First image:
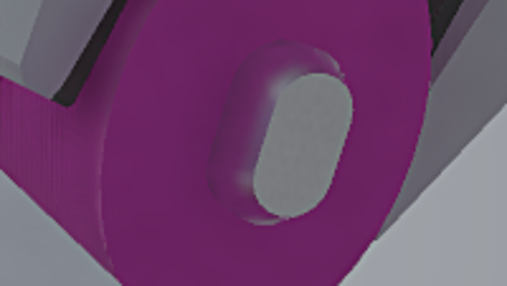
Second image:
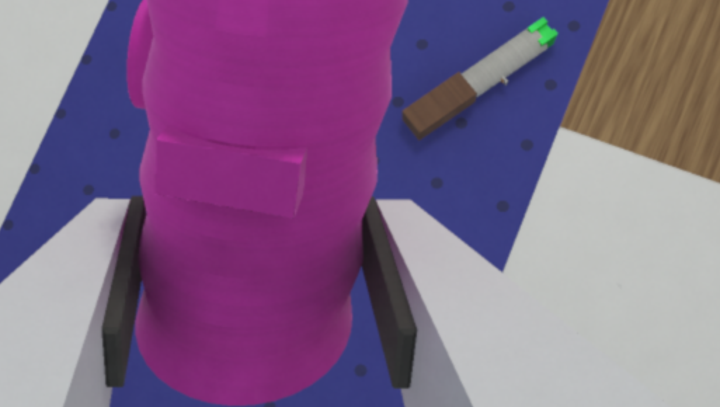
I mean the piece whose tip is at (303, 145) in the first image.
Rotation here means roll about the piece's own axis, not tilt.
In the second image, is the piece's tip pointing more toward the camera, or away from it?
away
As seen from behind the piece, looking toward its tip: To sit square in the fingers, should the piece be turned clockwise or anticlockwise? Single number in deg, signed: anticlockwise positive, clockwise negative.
13
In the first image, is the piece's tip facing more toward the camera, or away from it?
toward
